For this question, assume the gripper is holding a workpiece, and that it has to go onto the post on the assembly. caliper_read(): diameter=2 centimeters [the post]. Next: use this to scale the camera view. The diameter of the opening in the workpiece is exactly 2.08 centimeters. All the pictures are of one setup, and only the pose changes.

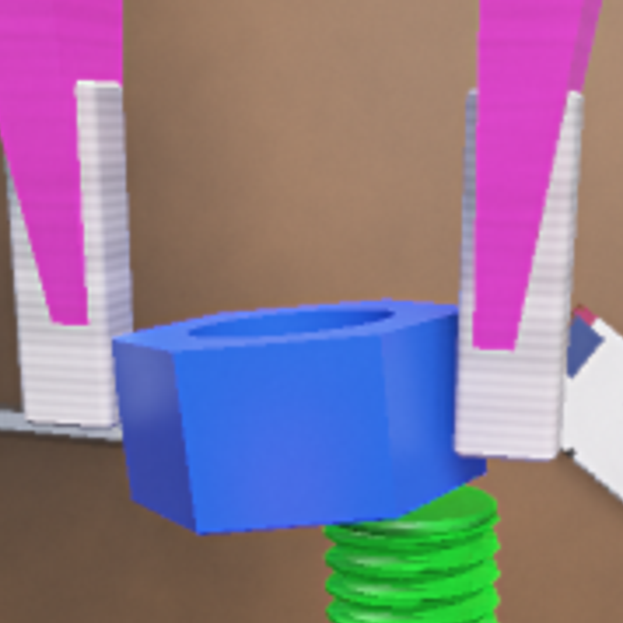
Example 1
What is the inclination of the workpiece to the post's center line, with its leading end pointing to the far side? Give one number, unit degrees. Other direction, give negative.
-1
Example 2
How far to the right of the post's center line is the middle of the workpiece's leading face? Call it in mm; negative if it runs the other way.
-10.8
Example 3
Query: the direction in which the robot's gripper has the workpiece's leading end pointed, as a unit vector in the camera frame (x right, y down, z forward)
[0.08, 0.95, 0.31]
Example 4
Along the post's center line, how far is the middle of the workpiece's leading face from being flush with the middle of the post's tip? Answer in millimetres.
3.6 mm

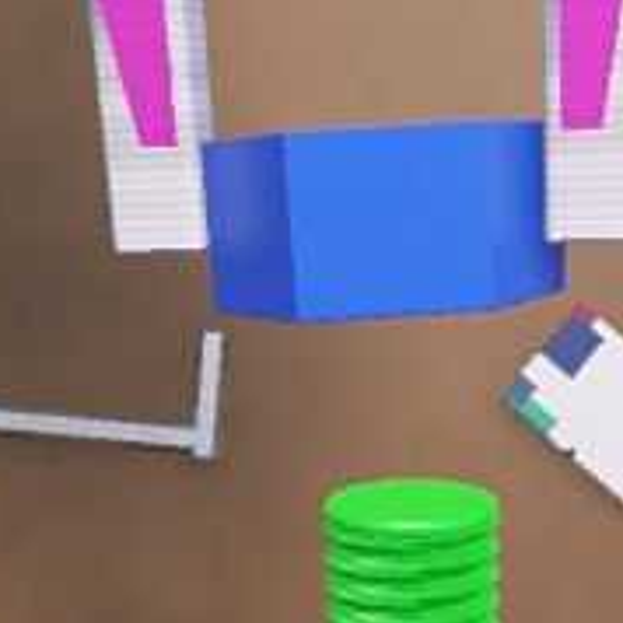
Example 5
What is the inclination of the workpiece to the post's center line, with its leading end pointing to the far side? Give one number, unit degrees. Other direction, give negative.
-2
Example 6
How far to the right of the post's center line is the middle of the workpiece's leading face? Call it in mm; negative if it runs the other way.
-1.9
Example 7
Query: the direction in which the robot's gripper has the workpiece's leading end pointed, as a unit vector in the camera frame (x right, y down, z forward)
[0.06, 0.95, 0.31]
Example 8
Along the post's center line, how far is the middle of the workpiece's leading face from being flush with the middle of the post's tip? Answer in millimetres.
21.4 mm

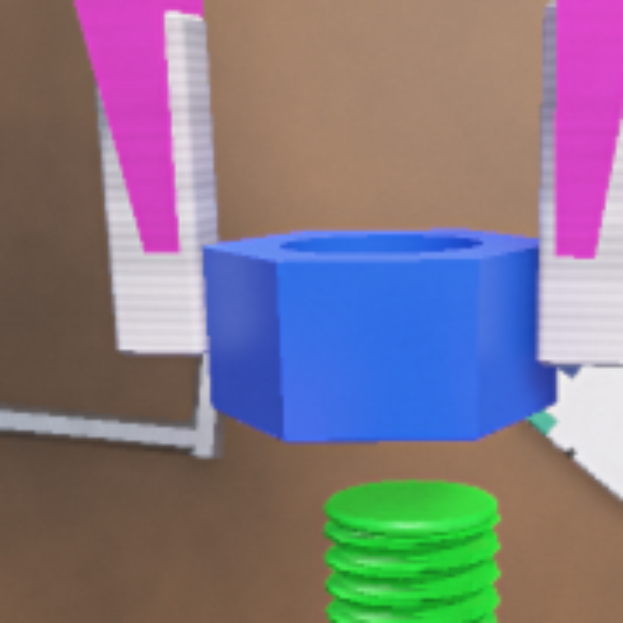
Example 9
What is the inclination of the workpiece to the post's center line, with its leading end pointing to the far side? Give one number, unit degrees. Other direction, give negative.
1
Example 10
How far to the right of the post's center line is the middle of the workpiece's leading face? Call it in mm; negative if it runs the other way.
-2.8
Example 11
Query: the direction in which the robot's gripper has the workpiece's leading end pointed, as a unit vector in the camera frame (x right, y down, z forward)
[0.01, 0.94, 0.35]
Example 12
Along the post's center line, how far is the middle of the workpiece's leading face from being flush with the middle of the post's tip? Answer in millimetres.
10.6 mm

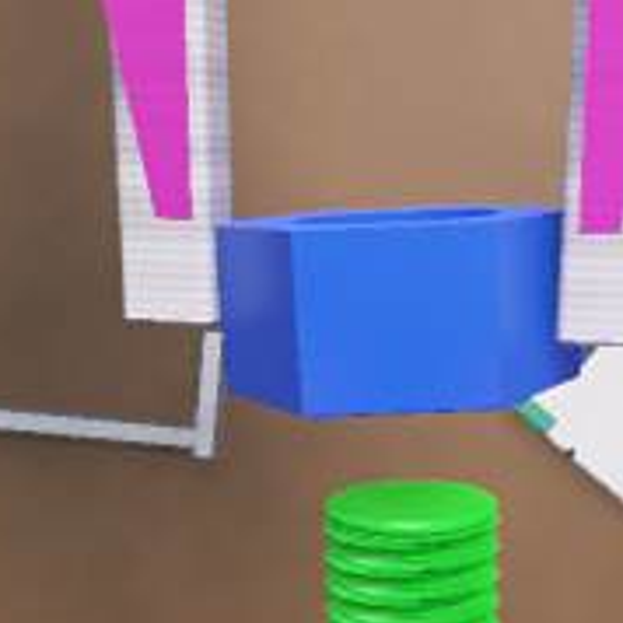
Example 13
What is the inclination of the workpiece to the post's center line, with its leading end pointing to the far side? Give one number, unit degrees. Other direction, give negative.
0
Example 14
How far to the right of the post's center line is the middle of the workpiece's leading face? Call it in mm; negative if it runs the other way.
-0.7
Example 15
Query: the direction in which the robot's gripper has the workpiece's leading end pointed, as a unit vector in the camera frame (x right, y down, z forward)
[0.04, 0.94, 0.32]
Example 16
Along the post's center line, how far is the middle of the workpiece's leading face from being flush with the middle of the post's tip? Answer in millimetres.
13.4 mm

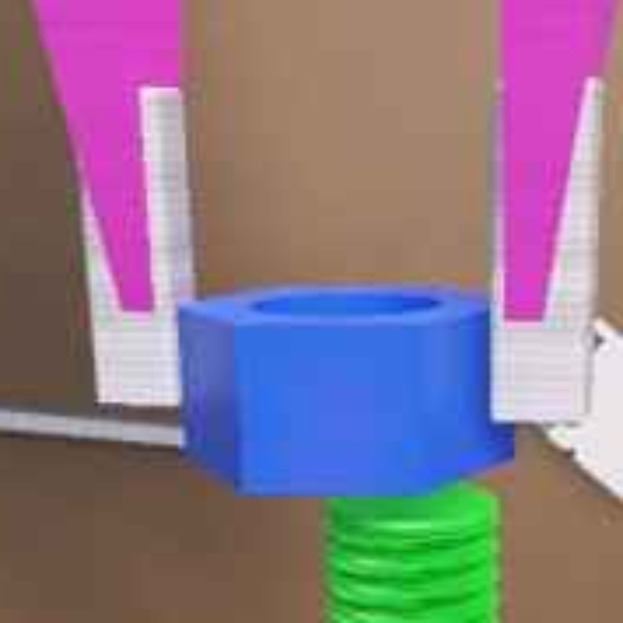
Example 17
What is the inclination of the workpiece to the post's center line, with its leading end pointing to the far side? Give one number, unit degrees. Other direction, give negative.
0
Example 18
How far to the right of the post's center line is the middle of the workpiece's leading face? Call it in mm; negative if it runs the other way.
-6.7
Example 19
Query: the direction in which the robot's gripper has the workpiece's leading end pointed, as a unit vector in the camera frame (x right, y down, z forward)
[0.01, 0.94, 0.33]
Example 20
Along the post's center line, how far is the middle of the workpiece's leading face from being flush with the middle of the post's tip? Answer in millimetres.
4.0 mm

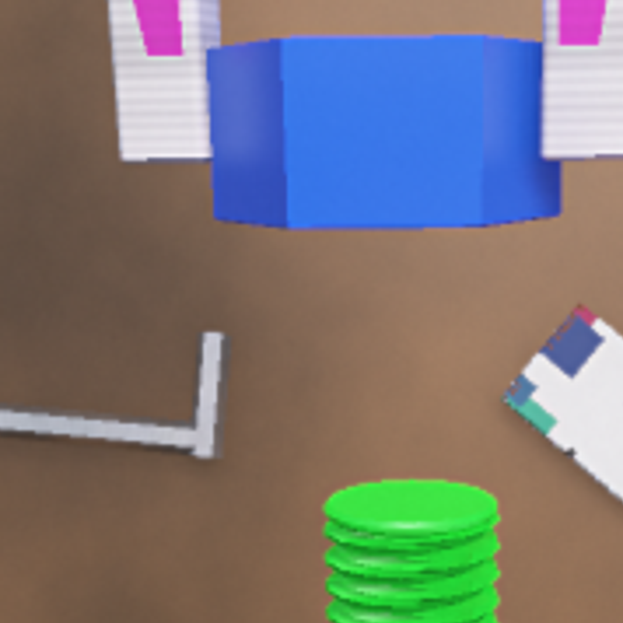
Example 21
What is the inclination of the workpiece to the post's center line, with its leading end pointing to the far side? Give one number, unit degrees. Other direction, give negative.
0
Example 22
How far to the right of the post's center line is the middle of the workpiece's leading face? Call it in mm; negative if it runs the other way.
-2.2
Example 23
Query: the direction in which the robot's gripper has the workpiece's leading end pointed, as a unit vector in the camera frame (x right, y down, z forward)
[0.01, 0.94, 0.33]
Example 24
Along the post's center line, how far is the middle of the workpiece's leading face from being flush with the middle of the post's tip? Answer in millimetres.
29.7 mm

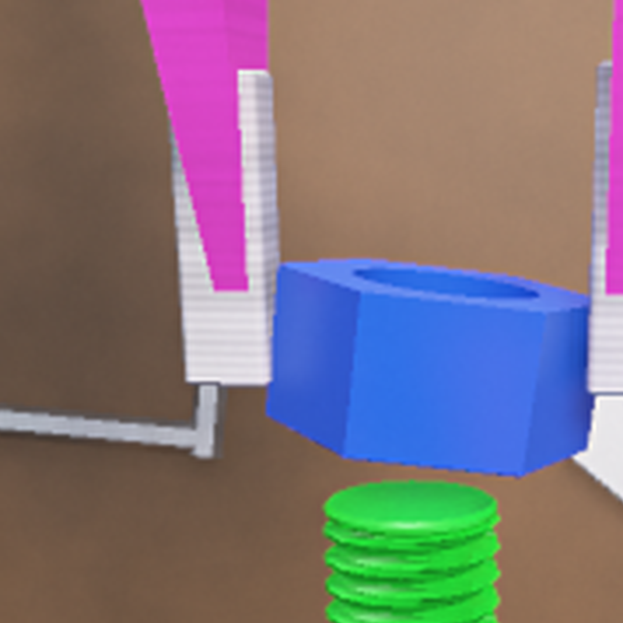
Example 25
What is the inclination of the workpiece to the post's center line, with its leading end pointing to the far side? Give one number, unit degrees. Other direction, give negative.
0
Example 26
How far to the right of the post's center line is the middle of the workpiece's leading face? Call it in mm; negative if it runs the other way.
1.9
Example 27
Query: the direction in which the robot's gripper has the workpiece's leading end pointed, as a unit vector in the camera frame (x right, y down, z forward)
[-0.11, 0.93, 0.34]
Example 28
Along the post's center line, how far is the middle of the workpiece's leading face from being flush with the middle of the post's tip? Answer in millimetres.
5.8 mm

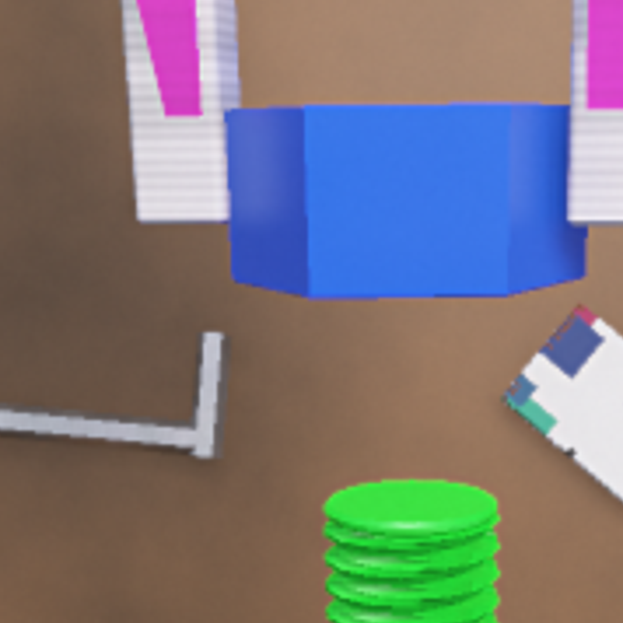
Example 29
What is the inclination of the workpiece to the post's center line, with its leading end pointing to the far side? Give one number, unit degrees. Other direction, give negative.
0
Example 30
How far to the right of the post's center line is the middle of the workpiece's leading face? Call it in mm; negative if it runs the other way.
0.0
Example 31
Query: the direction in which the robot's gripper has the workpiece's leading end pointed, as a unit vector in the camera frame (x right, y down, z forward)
[0.01, 0.94, 0.33]
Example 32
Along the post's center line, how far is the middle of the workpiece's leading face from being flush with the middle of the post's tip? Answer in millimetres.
23.7 mm
